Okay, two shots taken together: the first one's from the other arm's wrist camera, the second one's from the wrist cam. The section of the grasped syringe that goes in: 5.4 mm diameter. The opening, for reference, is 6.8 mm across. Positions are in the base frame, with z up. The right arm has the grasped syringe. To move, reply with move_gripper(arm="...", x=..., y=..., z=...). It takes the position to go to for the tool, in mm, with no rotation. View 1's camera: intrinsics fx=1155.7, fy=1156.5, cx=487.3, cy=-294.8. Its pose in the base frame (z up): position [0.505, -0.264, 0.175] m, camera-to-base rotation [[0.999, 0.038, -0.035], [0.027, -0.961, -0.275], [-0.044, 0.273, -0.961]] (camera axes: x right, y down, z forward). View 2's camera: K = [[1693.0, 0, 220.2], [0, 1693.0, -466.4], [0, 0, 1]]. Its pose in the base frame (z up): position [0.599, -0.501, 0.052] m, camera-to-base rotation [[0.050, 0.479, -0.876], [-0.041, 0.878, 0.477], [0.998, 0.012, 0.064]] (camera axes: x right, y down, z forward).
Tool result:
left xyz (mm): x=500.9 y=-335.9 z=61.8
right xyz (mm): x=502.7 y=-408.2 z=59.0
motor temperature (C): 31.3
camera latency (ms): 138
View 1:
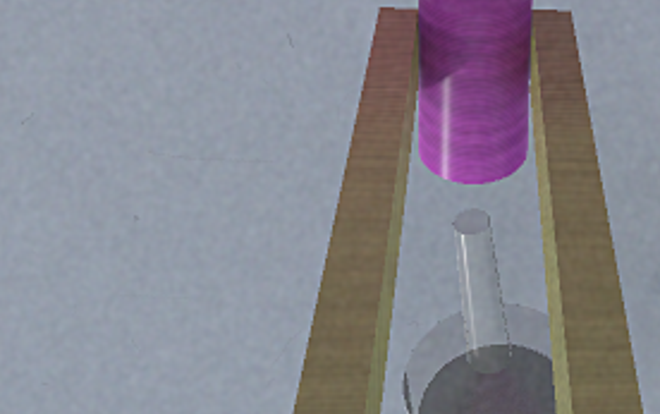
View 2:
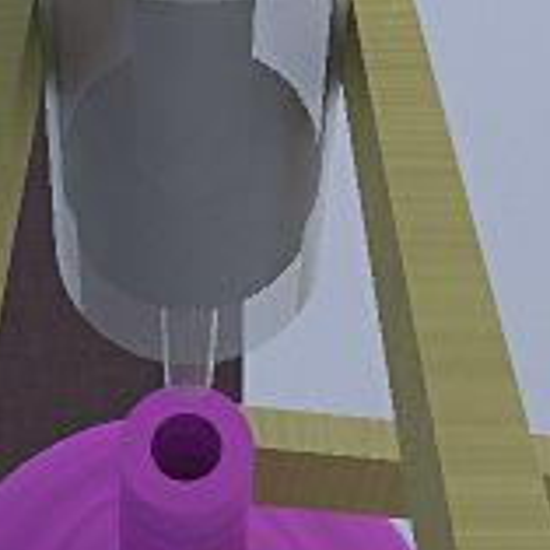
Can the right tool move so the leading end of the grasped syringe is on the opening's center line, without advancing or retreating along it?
move_gripper(arm="right", x=502.7, y=-408.2, z=59.0)
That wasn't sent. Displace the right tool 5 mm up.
move_gripper(arm="right", x=502.7, y=-408.2, z=64.0)
